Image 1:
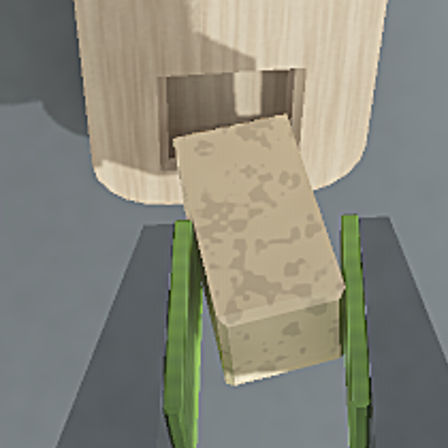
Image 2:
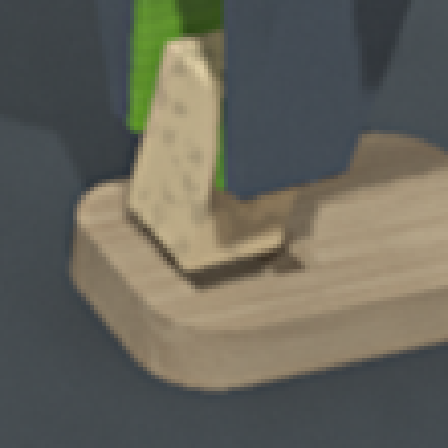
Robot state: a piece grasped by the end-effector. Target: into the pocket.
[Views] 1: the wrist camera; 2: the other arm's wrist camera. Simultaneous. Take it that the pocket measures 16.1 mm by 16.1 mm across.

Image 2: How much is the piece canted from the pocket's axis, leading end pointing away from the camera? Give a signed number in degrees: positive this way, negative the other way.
+5
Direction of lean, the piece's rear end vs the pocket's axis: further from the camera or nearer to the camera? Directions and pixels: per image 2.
nearer
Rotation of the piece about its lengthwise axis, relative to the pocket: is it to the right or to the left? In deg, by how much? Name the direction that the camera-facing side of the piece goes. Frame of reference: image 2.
5° right
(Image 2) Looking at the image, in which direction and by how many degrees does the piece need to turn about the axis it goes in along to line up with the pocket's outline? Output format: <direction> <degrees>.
clockwise 5
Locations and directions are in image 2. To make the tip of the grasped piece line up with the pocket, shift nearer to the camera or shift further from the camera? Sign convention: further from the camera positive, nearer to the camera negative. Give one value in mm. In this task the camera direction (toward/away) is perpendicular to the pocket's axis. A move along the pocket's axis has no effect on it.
+2
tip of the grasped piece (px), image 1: (232, 157)
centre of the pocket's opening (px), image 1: (231, 121)
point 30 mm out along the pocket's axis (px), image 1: (256, 328)
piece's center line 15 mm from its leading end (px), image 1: (259, 251)
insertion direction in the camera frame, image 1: [-0.14, -0.70, 0.70]
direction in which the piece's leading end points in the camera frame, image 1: [-0.26, -0.67, 0.69]
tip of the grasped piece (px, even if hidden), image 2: (201, 229)
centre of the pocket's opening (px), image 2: (225, 241)
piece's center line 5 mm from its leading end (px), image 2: (209, 200)
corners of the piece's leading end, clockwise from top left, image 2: (136, 211), (215, 191), (267, 248), (186, 269)
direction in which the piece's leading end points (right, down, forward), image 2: [-0.04, 0.73, 0.68]
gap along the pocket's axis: 3 mm
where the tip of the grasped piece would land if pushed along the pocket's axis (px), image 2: (198, 246)
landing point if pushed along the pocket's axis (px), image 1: (230, 141)
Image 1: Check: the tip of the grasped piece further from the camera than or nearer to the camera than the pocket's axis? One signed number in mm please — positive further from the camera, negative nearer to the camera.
+4
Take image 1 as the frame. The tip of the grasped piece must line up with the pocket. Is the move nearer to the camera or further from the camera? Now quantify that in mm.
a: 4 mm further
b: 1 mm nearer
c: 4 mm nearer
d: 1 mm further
c
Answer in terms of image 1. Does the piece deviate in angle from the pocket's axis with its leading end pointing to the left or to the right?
left
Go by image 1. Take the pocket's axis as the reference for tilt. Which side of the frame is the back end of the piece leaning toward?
Right
